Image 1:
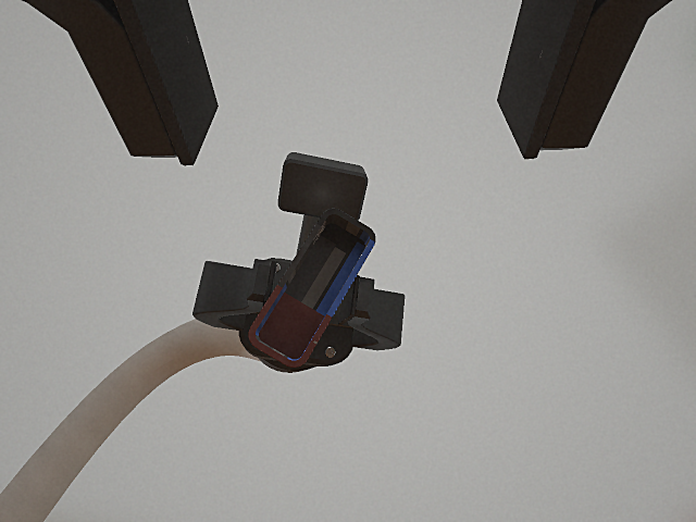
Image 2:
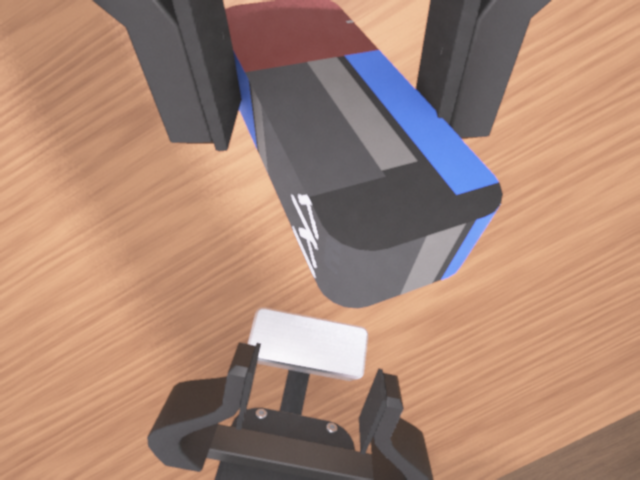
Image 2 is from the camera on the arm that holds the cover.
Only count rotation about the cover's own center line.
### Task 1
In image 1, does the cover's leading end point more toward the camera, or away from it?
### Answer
toward

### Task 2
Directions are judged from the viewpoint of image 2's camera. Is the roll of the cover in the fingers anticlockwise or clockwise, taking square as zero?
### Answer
anticlockwise
